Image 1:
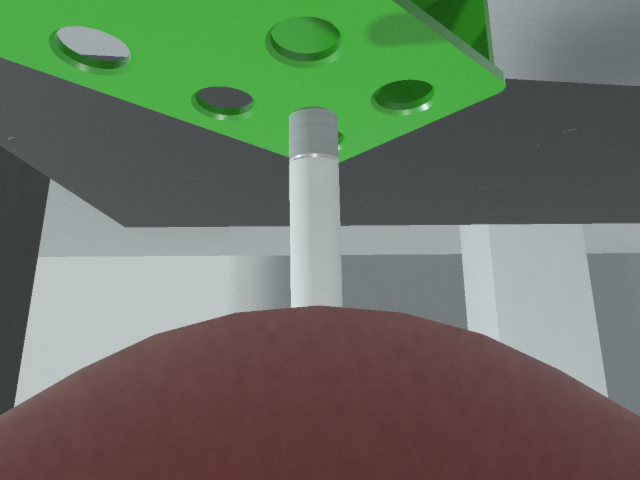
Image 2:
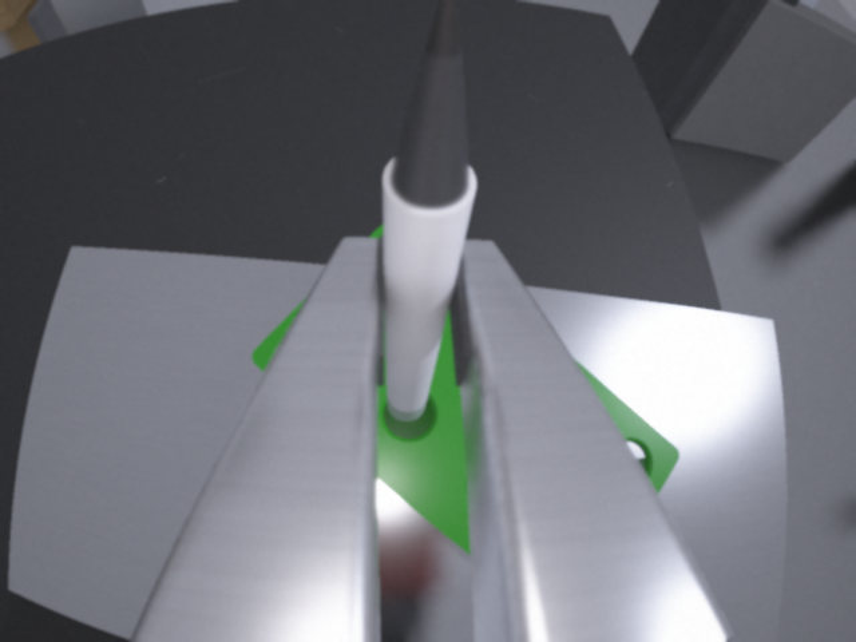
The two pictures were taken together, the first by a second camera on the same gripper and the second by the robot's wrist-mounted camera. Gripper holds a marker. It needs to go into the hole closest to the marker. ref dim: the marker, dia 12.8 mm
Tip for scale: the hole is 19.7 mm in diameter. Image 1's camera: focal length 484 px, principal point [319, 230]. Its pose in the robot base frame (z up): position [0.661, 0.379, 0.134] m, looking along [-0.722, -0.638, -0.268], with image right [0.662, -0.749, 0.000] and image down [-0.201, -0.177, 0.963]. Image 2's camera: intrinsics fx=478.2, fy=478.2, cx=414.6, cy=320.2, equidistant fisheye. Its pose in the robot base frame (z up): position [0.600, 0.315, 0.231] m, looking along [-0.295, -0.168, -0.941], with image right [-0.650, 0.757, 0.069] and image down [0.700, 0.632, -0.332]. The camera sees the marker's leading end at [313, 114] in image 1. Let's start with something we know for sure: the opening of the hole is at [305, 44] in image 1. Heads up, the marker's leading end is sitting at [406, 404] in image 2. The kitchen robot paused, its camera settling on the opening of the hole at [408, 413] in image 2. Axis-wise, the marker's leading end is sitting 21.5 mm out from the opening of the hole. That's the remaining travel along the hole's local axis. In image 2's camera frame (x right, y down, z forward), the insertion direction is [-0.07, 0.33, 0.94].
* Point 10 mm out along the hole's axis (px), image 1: [305, 76]
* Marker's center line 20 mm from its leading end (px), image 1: [314, 188]
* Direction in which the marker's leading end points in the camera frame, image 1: [-0.02, -0.99, 0.15]
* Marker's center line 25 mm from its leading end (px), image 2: [408, 380]
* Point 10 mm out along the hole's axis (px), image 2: [410, 409]
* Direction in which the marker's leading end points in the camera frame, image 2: [-0.05, 0.44, 0.90]
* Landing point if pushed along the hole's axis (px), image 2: [403, 413]
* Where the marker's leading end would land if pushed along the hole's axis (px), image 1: [313, 44]
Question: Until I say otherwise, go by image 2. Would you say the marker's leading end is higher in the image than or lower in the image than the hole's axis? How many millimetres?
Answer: 0.1 mm higher
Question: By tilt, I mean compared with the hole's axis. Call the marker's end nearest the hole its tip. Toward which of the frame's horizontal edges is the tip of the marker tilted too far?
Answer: Toward the bottom edge
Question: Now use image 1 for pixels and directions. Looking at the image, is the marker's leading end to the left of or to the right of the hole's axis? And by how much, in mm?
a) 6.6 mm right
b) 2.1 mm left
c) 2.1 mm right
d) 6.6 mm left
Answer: c
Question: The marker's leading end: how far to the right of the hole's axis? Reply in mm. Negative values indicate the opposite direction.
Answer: 2.1
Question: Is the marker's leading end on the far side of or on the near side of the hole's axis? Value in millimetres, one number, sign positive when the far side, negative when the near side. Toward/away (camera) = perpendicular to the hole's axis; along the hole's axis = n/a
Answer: 0.1
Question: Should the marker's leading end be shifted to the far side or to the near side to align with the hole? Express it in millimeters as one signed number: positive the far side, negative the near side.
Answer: -0.1
